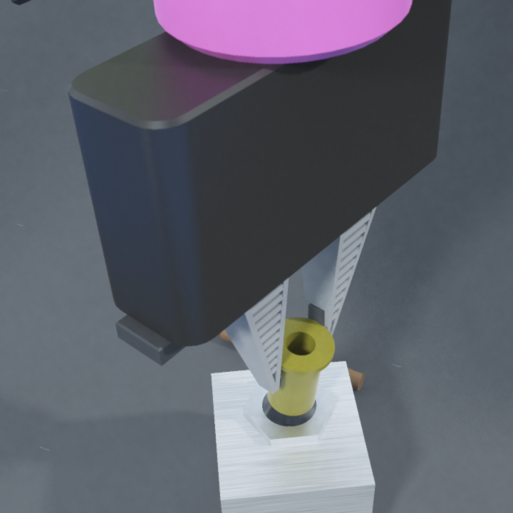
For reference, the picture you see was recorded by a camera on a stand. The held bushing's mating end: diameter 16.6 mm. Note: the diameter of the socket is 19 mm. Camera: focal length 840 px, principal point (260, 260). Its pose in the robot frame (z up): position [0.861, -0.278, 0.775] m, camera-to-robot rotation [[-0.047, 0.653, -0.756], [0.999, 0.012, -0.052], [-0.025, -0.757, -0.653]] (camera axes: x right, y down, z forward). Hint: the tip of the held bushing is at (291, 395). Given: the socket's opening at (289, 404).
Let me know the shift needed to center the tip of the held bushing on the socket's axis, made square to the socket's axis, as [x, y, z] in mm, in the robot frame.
[1.0, -0.7, 0.0]
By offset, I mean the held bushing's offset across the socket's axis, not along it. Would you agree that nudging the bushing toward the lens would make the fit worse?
No
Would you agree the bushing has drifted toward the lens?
No
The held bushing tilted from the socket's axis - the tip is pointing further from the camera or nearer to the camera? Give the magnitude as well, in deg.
5° further
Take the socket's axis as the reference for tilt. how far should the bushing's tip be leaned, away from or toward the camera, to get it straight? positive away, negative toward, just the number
-5°
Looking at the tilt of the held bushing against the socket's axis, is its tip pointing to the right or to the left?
Left
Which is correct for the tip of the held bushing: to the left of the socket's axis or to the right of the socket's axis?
Right
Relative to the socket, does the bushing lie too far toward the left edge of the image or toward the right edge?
It lies too far toward the right edge.
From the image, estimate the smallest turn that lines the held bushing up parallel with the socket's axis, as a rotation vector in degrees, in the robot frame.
[6, -4, 0]
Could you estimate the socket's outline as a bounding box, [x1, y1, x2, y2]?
[262, 383, 316, 426]
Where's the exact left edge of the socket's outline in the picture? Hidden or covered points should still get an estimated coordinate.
(262, 404)
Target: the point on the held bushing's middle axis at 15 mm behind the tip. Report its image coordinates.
(295, 369)
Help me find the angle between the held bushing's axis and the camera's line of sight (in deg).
36
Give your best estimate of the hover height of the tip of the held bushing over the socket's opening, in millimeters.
4
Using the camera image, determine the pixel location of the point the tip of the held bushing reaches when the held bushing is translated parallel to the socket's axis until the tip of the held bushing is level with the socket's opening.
(291, 402)
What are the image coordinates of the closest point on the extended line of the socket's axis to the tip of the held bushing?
(289, 397)
